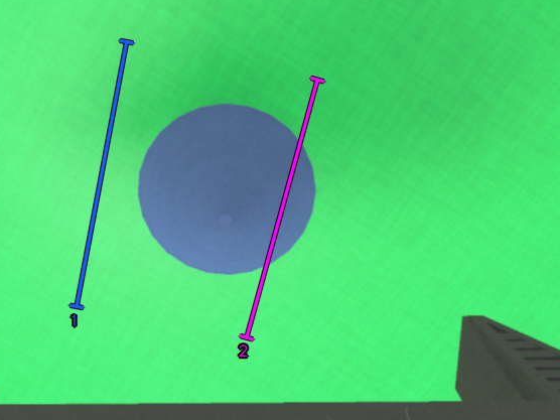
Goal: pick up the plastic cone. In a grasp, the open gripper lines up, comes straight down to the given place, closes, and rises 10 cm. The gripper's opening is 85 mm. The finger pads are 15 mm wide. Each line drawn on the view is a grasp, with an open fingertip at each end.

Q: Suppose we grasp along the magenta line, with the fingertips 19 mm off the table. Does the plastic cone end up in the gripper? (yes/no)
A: no
